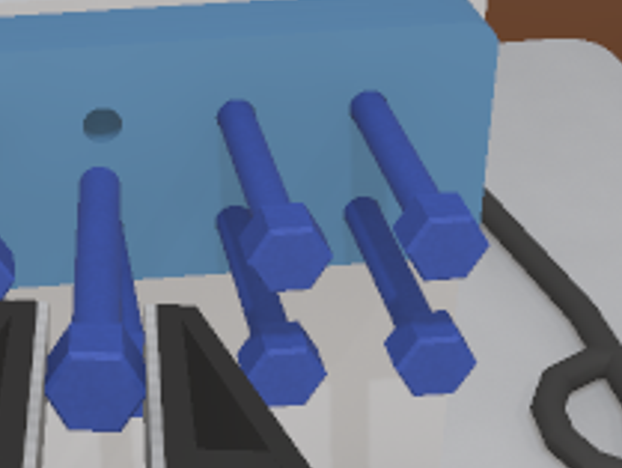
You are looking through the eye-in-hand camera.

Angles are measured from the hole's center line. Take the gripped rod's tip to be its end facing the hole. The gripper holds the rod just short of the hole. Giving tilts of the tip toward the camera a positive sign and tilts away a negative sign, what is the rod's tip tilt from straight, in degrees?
-7°
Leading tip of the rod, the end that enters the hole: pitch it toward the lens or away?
Toward the lens
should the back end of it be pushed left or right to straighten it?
right
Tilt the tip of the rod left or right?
Left
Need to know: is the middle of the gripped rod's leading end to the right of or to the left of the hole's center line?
left
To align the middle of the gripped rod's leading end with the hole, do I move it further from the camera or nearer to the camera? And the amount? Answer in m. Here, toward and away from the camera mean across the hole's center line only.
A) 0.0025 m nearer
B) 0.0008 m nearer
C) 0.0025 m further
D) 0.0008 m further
C
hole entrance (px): (102, 125)
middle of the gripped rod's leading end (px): (99, 185)
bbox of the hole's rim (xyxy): [82, 108, 121, 142]
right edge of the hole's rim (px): (121, 121)
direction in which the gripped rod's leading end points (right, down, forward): [0.05, -0.32, 0.95]
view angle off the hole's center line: 30 degrees
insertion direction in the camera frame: [-0.06, -0.41, 0.91]
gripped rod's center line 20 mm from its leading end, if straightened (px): (117, 283)
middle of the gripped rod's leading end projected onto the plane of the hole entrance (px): (86, 112)
